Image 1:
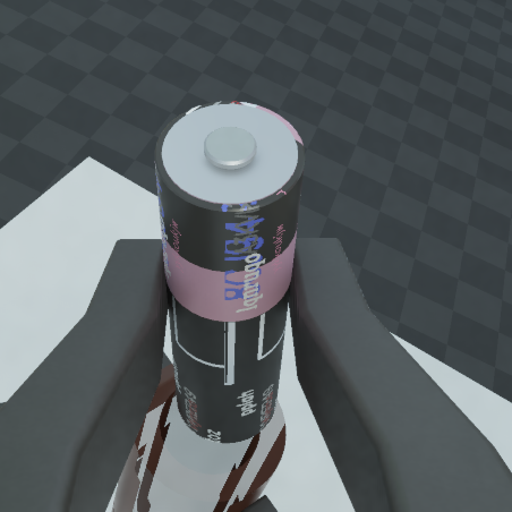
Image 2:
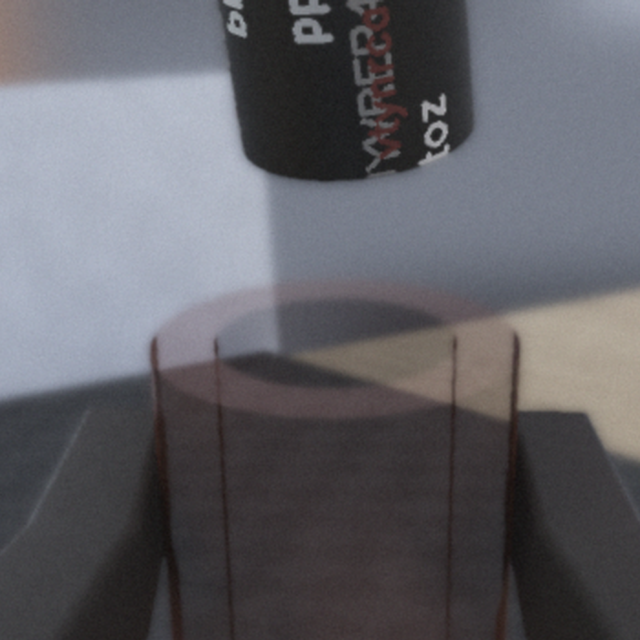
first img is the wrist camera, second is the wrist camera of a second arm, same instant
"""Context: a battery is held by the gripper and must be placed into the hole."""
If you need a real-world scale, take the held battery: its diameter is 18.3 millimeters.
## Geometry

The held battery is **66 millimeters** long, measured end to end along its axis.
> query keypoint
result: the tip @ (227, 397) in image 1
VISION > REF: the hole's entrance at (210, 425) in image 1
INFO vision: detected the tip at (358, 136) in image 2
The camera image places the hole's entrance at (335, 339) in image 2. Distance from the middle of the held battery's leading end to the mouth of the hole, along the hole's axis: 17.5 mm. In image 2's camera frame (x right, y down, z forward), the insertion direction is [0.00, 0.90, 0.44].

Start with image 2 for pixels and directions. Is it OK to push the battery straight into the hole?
Not yet. Swing the battery's rear end 6 degrees to the right and 8 degrees away from the viewer, pivoting on its tip. Move the battery 2.0 mm to the left and 1.4 mm away from the viewer. Then push it straight in.
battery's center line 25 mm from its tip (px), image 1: (227, 325)
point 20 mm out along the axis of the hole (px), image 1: (229, 378)
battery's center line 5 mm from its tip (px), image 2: (351, 74)
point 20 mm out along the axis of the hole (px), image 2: (331, 100)
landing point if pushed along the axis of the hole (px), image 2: (360, 345)
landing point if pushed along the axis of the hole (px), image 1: (210, 436)
